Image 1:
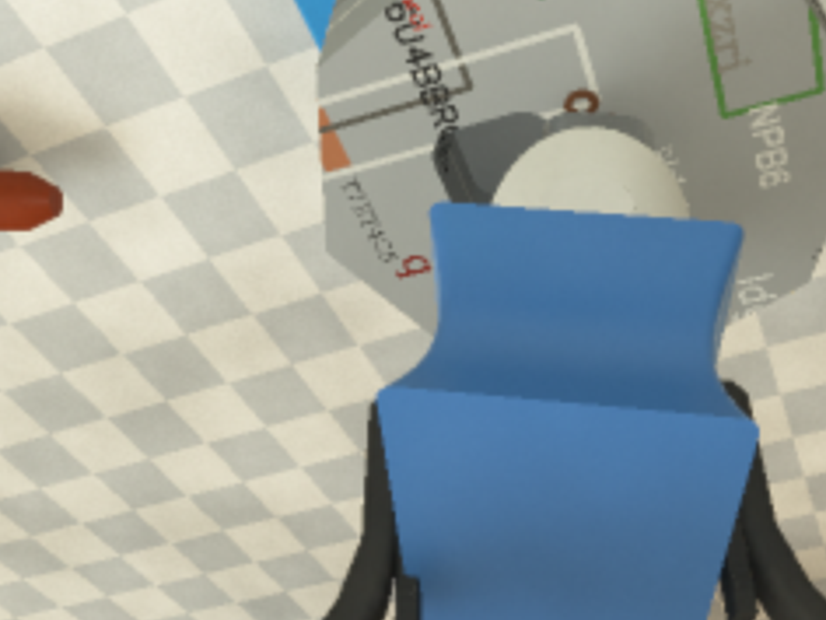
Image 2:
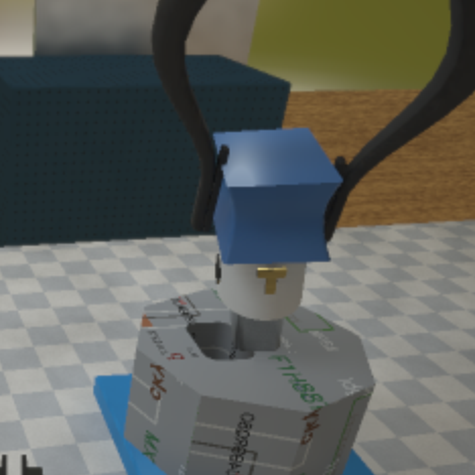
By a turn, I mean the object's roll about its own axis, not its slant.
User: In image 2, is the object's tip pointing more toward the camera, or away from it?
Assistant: away
